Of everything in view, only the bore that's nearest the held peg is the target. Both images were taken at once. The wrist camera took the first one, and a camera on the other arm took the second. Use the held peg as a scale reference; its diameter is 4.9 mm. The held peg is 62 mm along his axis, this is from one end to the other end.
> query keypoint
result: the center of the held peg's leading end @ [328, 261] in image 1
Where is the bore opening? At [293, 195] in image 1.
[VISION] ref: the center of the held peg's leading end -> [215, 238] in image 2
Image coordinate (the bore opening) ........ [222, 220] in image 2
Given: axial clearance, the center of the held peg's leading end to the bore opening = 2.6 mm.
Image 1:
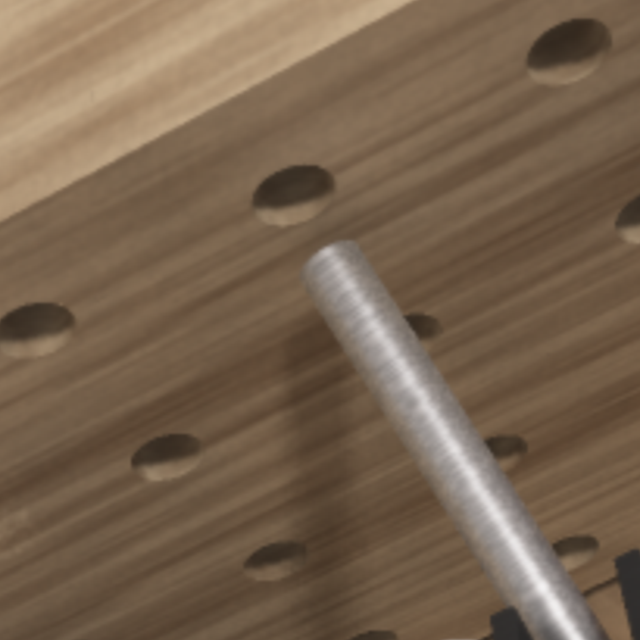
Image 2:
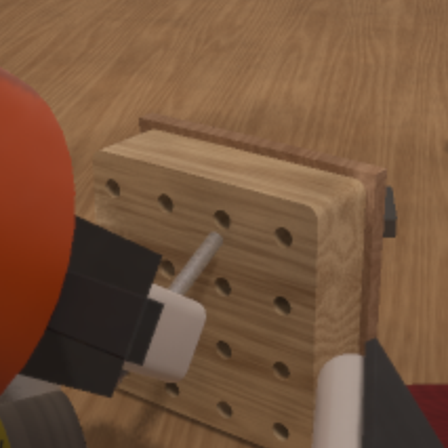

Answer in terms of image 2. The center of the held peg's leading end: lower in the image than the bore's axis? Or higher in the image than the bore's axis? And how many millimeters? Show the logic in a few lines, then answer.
Tip at [215, 238], bore at [222, 220]
Gap along the axis ≈ 2.6 mm
Pushed straight in, it lands at [221, 236]
Its miss has a component of 13.9 px down in the image
Scale that way ≈ 3.41 px/mm
Offset = 13.9 / 3.41 = 4.1 mm
=> Lower, 4.1 mm
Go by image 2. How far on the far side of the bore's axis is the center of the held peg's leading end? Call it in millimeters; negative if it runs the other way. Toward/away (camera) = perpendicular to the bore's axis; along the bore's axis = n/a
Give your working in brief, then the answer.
Image 2: tip at [215, 238], bore at [222, 220]
Image 1: tip at [328, 261], bore at [293, 195]
Let g be the gap along the axis, d the offset away from image 2's camera, and s the offset downward in image 2
s ≈ 4.1 mm
In image 2 it looks 4.1 mm out along the axis: 0.68 g + 0.73 d - 0.01 s = 4.1
In image 1 it looks 0.8 mm across the axis (right is positive): -0.68 d + 0.73 s = 0.8
Solving: g = 2.6 mm, d = 3.2 mm
=> 3.2
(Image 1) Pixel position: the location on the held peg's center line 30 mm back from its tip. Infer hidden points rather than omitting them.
[544, 601]
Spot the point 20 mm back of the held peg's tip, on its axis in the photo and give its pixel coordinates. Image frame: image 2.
[183, 281]
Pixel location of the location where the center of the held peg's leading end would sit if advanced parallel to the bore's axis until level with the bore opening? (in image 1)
[318, 234]
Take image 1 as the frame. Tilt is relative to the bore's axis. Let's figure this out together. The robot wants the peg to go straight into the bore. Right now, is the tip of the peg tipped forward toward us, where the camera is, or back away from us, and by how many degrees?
Forward toward us, 14 degrees.
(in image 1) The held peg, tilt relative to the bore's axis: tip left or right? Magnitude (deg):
Left, 12°
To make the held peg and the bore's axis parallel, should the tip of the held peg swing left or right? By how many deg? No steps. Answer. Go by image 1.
Right, 12°
